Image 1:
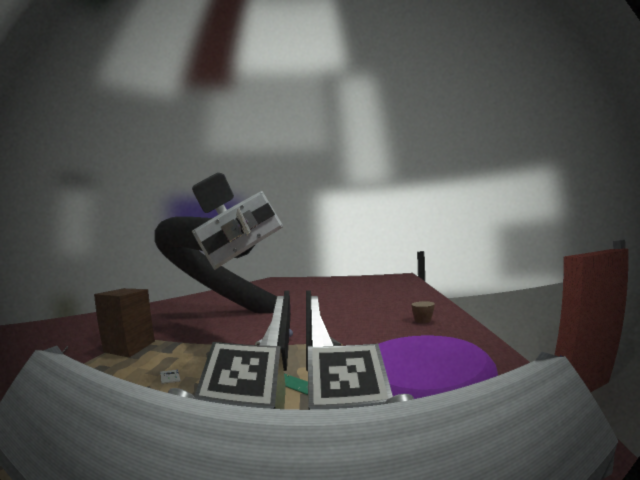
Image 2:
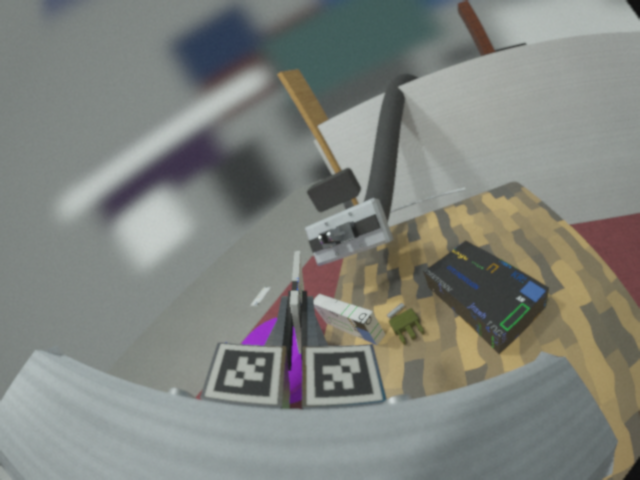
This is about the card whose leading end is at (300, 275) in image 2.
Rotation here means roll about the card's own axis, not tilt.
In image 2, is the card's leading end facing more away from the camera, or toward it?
away
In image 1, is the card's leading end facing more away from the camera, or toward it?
toward
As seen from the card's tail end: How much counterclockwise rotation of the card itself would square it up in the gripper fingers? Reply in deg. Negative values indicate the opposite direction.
-4.7
